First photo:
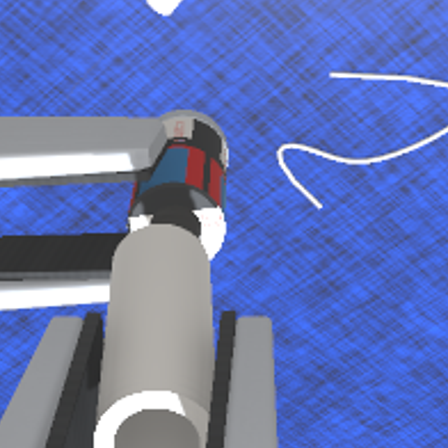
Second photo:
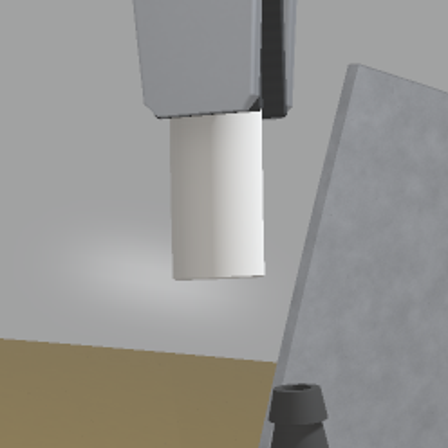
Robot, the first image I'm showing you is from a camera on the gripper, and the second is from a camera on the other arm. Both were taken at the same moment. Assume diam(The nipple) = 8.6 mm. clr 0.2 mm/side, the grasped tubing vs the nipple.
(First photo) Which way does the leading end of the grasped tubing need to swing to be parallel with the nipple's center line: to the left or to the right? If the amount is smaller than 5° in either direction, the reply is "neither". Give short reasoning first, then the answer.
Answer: Leading end at [161, 267]
30 mm back along its center line: [158, 390]
If it were straight, that would be at [145, 390]
The difference has a component of 12.2 px to the right
At about 9.03 px/mm, that's 12.2 / 9.03 = 1.4 mm
Its rear end leans asin(1.4 / 30) = 3° that way, so its leading end points to the left
=> neither
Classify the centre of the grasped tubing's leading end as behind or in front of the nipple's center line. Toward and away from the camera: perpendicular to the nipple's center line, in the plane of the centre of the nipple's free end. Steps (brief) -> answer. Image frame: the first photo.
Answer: The first photo: leading end at [161, 267], nipple at [169, 283]
The second photo: leading end at [218, 278], nipple at [296, 387]
Let g be the gap along the axis, d the offset away from the first photo's camera, and s the offset to the right in the first photo
s ≈ -1.4 mm
In the first photo it looks -2.0 mm out along the axis: 0.47 g + 0.88 d + 0.01 s = -2.0
In the second photo it looks 16.0 mm out along the axis: 0.98 g - 0.06 d + 0.16 s = 16.0
Solving: g = 15.9 mm, d = -10.7 mm
=> In front
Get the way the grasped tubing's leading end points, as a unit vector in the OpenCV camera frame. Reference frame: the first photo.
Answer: [-0.06, -0.39, 0.92]
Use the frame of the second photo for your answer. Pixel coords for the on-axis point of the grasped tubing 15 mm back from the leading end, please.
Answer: [216, 173]
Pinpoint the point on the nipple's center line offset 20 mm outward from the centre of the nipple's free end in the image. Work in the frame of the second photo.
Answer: [291, 246]
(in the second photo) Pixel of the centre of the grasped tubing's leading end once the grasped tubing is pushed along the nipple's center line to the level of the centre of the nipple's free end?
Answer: [224, 387]
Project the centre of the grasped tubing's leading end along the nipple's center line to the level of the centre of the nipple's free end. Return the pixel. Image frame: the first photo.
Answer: [167, 217]
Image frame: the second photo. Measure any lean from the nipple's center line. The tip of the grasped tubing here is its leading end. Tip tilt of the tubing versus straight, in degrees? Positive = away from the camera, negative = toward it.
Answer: -2°
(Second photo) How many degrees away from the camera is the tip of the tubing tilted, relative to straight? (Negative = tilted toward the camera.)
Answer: -2°
